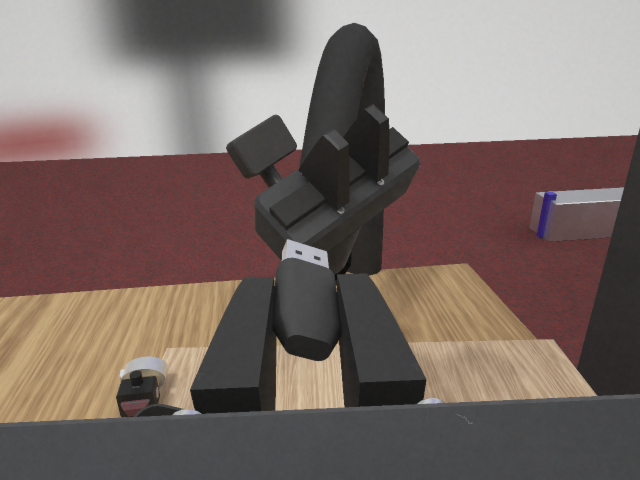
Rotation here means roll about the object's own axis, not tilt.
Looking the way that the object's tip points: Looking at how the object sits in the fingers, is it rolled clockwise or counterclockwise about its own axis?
clockwise
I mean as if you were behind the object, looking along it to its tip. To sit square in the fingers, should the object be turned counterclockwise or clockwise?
counterclockwise
